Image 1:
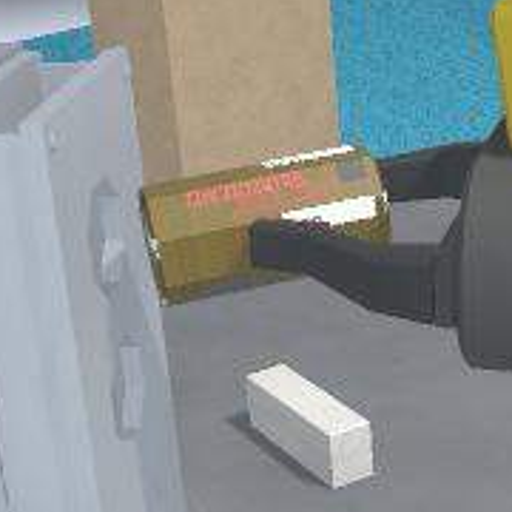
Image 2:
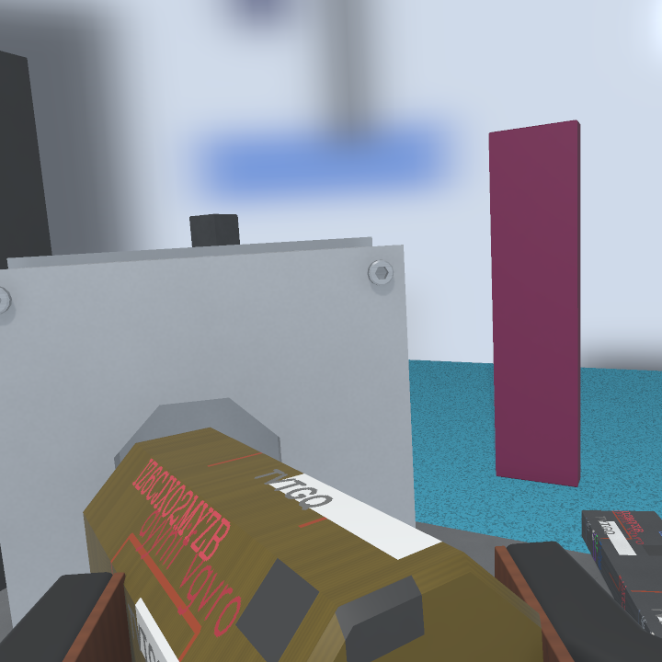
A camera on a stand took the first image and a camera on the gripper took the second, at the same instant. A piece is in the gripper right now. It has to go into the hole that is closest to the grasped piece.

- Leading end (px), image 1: [149, 247]
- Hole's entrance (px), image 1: [106, 237]
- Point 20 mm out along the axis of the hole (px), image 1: [173, 235]
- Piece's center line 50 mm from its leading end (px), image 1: [317, 213]
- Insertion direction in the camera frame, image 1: [-0.99, 0.02, 0.12]
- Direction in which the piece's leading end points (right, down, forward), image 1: [-0.96, 0.21, -0.19]
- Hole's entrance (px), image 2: [202, 479]
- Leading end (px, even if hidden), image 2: [181, 520]
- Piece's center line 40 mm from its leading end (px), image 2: [280, 619]
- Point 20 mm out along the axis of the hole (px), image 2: [199, 522]
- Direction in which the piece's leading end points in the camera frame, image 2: [-0.53, -0.03, 0.85]
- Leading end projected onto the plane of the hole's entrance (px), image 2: [185, 491]
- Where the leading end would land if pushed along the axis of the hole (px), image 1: [104, 248]
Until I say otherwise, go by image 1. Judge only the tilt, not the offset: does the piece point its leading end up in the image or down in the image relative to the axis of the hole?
Down
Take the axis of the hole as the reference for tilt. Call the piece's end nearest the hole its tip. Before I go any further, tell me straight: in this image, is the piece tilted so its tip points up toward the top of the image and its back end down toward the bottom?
No
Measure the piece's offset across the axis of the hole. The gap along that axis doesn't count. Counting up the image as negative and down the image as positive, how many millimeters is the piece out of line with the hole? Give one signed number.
+3 mm
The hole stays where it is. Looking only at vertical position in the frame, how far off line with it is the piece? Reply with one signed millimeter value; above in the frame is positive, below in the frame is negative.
-3 mm
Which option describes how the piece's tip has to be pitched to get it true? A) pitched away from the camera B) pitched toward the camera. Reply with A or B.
A
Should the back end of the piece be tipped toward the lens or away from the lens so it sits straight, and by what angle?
Toward the lens, 19°
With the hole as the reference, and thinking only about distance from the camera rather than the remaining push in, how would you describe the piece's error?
Closer to the camera than the target
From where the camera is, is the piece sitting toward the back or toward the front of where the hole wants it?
front
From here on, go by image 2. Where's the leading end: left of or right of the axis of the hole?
Left
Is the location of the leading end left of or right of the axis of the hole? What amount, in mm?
Left, 3 mm
